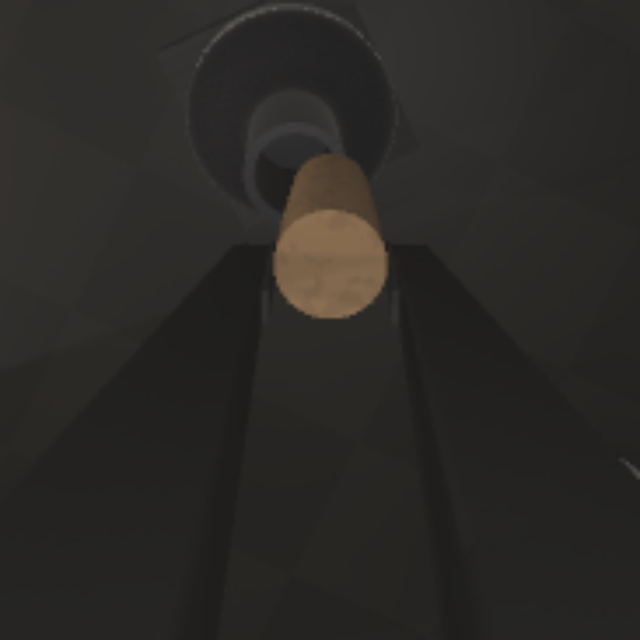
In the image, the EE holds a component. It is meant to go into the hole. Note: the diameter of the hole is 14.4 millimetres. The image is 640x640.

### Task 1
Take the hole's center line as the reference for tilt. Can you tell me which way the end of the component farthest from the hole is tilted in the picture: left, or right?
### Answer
Left

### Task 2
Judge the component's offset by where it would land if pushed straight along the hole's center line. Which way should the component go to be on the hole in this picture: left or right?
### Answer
left
